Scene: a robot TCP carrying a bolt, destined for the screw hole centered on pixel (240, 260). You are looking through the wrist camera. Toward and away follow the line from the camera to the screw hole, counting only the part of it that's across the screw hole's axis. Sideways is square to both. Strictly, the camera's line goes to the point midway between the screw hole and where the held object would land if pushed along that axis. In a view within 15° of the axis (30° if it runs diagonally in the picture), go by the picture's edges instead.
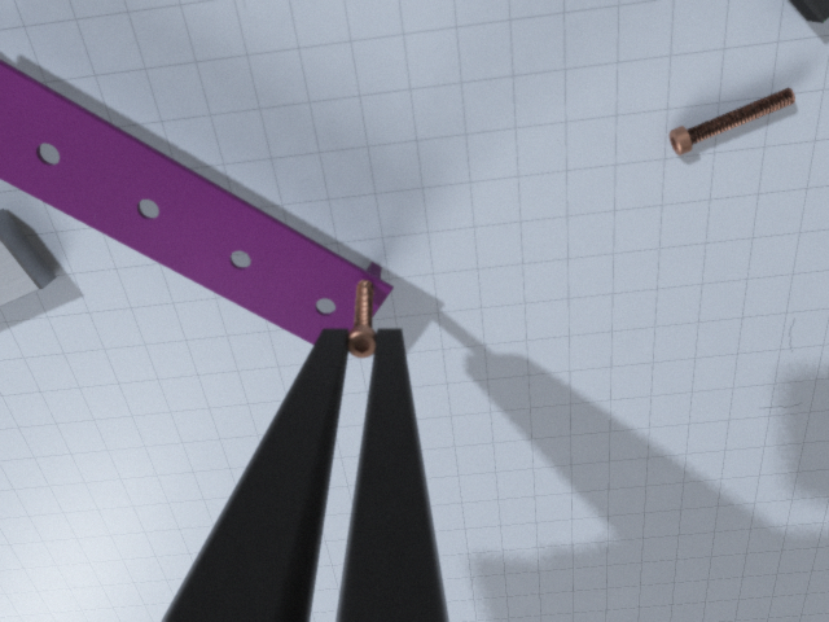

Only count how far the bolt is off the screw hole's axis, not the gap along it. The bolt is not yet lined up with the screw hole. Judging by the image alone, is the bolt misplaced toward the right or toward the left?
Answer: Toward the right
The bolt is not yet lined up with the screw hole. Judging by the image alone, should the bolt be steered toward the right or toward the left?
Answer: Toward the left
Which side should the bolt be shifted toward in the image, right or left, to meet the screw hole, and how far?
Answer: Left, 28.9 mm
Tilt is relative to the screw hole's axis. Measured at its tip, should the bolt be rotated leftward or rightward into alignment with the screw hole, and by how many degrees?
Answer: Rightward, 2°
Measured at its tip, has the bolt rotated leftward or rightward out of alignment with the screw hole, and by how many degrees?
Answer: Leftward, 2°
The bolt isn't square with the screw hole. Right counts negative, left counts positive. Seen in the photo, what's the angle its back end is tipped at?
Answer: -2°
